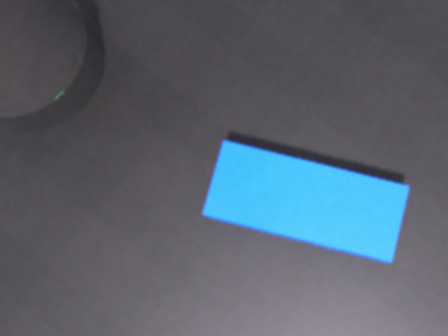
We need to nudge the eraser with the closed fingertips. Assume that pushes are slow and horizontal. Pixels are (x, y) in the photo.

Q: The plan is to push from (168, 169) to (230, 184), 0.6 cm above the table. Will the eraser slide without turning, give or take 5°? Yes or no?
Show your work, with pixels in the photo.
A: In the photo, it goes mostly right.
The center of mass is at (307, 202).
The push's line passes through the center of mass.
Pushing right, through the center of mass, slides it with almost no turn.
Answer: Yes
